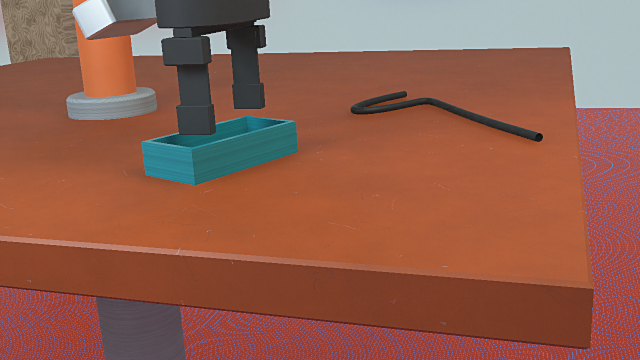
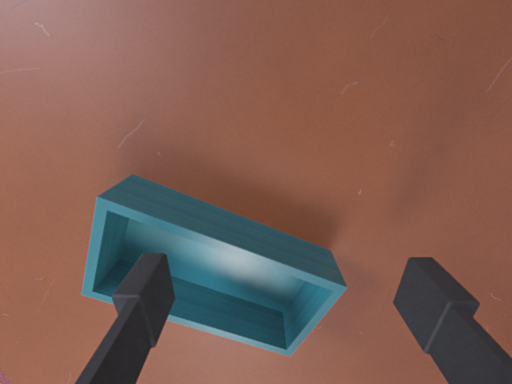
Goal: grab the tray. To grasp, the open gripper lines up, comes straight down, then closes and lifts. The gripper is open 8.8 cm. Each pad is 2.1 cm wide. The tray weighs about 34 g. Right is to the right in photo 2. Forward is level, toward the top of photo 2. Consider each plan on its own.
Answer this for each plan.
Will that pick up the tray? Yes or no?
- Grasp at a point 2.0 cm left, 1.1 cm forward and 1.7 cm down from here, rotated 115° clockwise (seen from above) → No
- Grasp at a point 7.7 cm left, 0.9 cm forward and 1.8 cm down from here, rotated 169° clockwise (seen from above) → No
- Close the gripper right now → No
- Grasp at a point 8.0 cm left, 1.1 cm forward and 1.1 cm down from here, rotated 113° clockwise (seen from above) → Yes
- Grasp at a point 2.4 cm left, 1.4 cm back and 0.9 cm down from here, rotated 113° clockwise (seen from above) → Yes
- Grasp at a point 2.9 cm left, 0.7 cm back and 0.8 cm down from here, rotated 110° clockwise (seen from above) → Yes
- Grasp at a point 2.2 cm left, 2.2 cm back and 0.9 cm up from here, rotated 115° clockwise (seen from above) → No
